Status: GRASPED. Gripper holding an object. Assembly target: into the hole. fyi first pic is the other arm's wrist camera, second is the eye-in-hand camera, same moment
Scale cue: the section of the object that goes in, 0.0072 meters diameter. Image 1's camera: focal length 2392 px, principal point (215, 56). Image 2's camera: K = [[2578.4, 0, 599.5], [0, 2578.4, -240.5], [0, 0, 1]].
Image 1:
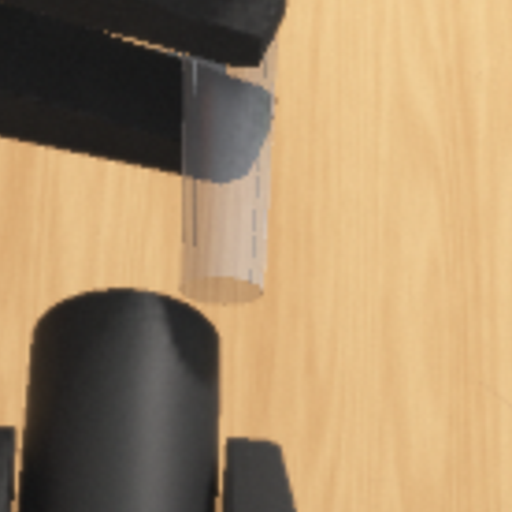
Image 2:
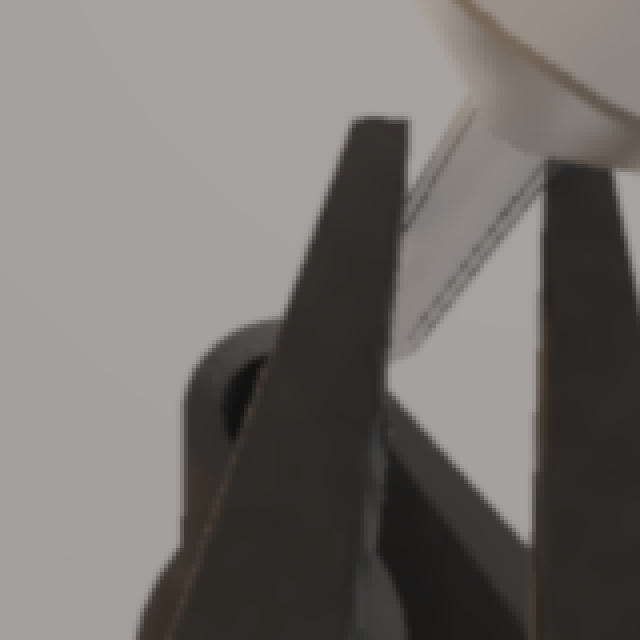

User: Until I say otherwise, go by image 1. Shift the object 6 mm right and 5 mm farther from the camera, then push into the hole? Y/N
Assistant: No. That move goes the wrong way. Swing the object's rear end 16° farther from the camera, pivoting on its tip. Shift the object 6 mm left and 5 mm farther from the camera. Then guide it straight in.
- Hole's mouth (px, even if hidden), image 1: (126, 345)
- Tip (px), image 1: (221, 291)
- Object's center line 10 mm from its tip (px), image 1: (226, 157)
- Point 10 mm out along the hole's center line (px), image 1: (132, 231)
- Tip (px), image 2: (383, 322)
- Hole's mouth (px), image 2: (287, 407)
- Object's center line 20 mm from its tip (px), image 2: (494, 159)
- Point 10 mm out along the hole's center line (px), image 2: (293, 324)
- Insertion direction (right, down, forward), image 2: [-0.12, 0.69, 0.71]
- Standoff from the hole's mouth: 1 mm
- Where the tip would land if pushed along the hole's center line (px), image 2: (382, 329)
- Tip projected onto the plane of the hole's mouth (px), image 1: (221, 302)
